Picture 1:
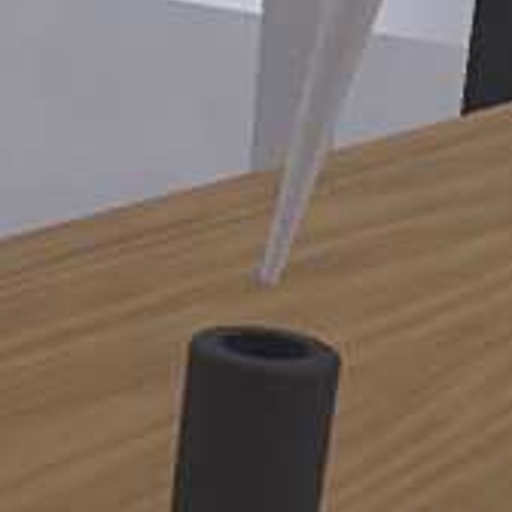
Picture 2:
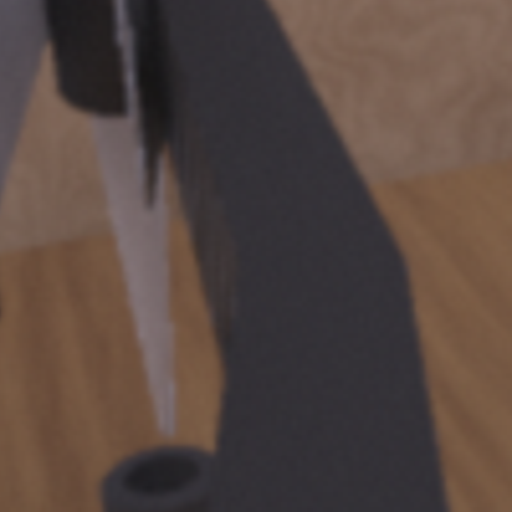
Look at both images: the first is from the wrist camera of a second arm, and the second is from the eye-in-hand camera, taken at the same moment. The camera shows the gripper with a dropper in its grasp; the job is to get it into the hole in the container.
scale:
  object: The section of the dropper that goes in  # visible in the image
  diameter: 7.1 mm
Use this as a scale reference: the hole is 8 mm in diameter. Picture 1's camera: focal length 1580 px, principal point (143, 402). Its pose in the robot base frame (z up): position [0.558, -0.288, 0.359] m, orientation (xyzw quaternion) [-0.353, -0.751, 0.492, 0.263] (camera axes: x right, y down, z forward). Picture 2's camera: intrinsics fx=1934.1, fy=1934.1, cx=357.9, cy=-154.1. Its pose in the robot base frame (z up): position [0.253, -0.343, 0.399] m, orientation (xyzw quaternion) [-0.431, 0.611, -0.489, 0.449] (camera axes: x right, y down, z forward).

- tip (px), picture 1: (267, 282)
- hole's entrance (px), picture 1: (265, 346)
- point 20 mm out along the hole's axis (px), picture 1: (295, 114)
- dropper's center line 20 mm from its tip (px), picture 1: (336, 57)
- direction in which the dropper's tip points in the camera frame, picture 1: [-0.29, 0.95, 0.09]
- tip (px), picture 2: (168, 431)
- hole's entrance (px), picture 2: (161, 474)
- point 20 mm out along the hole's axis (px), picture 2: (136, 298)
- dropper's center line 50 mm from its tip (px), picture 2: (114, 31)
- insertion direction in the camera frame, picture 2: [0.11, 0.97, 0.20]
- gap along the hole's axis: 5.2 mm
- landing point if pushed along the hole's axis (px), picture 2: (174, 477)
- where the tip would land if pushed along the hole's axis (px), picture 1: (260, 340)
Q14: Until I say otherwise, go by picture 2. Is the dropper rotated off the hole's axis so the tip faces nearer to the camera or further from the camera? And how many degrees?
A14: further, 17°
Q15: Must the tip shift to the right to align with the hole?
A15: no
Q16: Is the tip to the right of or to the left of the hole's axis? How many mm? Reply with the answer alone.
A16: right, 1.3 mm
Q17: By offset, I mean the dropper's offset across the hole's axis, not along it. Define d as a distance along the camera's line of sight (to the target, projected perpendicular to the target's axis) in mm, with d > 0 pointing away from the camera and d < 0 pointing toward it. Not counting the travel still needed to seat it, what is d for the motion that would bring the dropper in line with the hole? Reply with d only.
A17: 0.9
